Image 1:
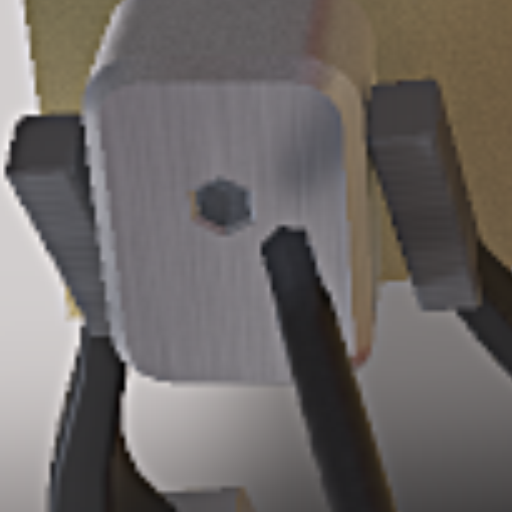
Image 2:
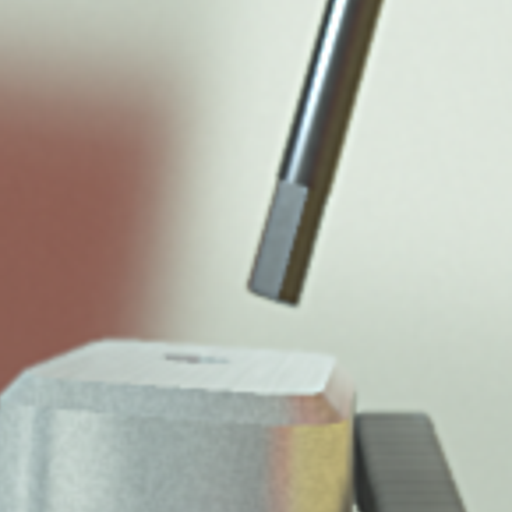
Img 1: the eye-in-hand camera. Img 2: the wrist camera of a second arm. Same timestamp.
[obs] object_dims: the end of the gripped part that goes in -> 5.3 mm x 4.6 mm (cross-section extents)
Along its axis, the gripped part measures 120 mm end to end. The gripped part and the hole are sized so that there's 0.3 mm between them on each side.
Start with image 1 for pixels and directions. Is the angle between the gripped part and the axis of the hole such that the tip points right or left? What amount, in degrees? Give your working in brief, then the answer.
Tip at (286,245)
30 mm back along its center line: (345,452)
If it were straight, that would be at (247,464)
The difference has a component of 93.6 px right
At about 12.36 px/mm, that's 93.6 / 12.36 = 7.6 mm
Its rear end leans asin(7.6 / 30) = 15° that way, so its tip points left
So: Left, 15°
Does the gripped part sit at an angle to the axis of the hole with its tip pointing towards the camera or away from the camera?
Away
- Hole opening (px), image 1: (222,206)
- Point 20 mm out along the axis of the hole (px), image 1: (191,338)
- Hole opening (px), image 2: (195,359)
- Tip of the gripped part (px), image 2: (271,299)
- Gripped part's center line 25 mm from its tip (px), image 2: (347,26)
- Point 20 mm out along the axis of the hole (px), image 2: (203,126)
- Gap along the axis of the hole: 5.3 mm
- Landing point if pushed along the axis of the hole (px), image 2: (269,365)
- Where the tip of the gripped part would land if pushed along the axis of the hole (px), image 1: (291,213)
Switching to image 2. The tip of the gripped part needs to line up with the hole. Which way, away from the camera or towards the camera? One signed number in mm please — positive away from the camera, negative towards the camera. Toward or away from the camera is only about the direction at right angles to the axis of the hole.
+1.4
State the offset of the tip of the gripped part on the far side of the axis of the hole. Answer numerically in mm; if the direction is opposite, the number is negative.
-1.4
